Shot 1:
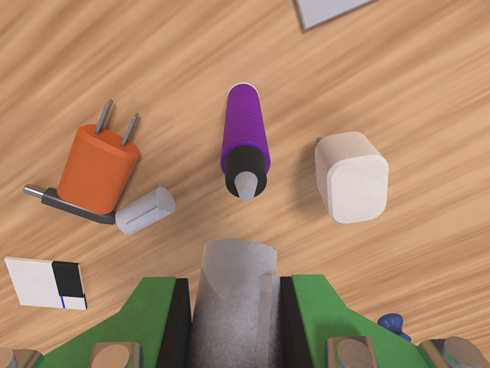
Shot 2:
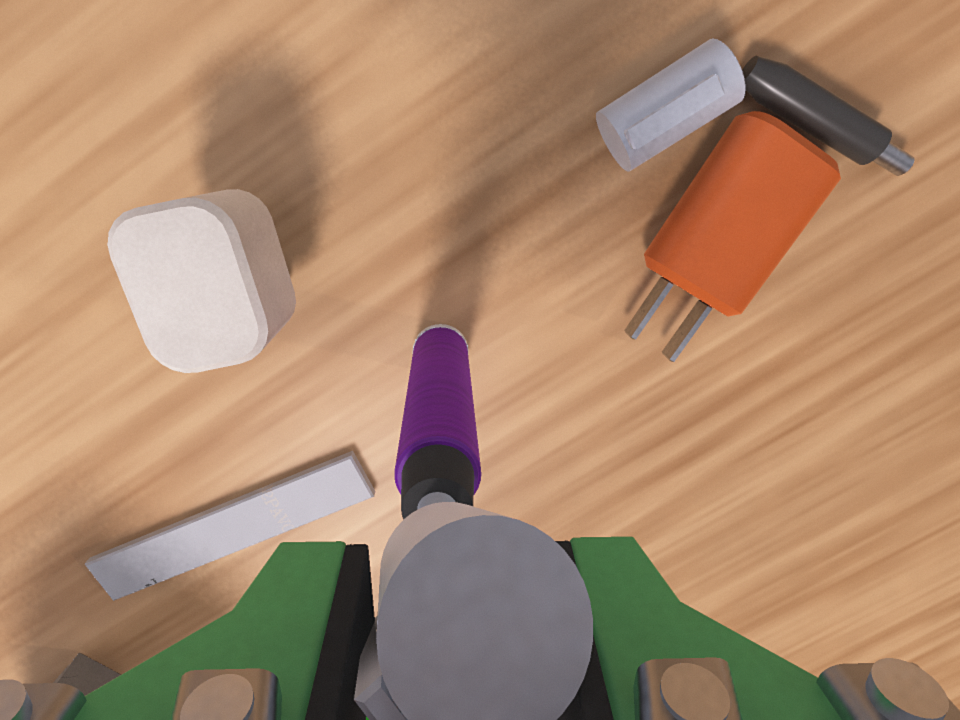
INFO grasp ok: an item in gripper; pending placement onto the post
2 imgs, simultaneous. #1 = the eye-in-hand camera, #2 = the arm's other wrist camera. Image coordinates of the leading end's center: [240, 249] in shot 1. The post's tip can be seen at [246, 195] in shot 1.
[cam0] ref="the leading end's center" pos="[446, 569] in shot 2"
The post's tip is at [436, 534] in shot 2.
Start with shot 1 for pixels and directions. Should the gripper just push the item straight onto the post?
Not yet. Tilt the item's rear end 7 deg right and 31 deg closer to the camera, pivoting on its leading end. Move the item 1.6 mm right and 5.0 mm closer to the camera. Then slide it straight on.
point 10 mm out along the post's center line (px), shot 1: [247, 220]
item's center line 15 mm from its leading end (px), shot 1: [232, 324]
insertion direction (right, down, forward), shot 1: [-0.01, -0.52, 0.85]
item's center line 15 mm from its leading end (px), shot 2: [462, 592]
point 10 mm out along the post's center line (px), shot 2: [435, 582]
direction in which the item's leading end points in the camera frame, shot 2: [-0.15, 0.21, 0.97]
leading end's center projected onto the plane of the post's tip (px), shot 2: [446, 504]
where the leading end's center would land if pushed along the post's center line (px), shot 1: [240, 211]
